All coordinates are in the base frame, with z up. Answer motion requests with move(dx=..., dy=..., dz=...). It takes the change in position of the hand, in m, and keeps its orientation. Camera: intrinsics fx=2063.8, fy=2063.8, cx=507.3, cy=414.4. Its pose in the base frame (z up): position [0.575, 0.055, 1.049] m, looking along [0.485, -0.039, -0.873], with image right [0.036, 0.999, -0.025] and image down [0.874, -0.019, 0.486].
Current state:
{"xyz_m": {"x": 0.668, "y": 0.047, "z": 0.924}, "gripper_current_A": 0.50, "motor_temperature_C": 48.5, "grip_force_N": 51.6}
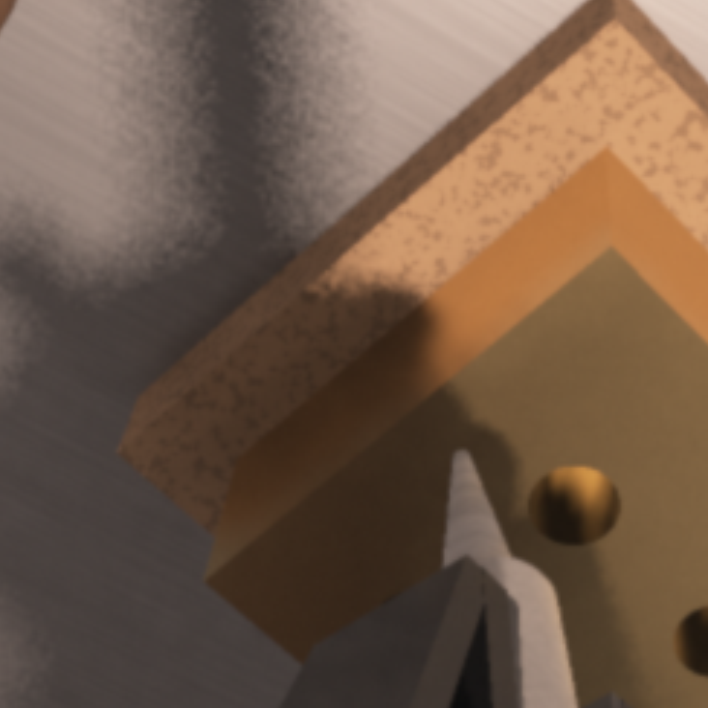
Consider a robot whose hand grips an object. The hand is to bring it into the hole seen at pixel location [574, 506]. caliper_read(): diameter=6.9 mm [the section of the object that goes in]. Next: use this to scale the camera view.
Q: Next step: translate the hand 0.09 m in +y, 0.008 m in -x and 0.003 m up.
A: move(dx=-0.008, dy=0.090, dz=0.003)
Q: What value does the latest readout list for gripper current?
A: 0.50 A
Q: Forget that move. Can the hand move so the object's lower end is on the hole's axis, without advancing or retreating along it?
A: move(dx=0.010, dy=0.010, dz=0.000)
